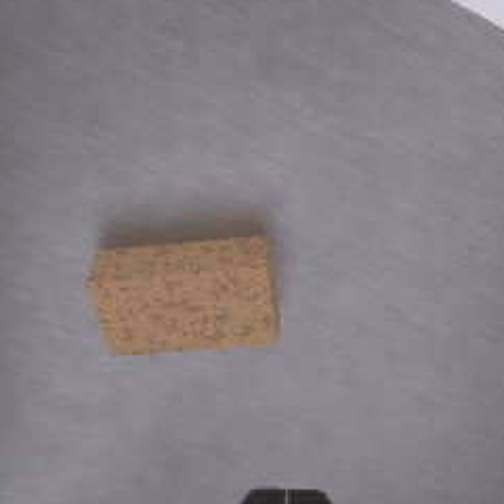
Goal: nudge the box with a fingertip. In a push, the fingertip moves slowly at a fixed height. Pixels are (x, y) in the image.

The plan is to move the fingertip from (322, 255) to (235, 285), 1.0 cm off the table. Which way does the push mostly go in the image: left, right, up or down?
left

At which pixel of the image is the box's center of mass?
(188, 297)

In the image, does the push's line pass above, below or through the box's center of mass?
Through it

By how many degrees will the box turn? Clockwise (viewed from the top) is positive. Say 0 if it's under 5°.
0
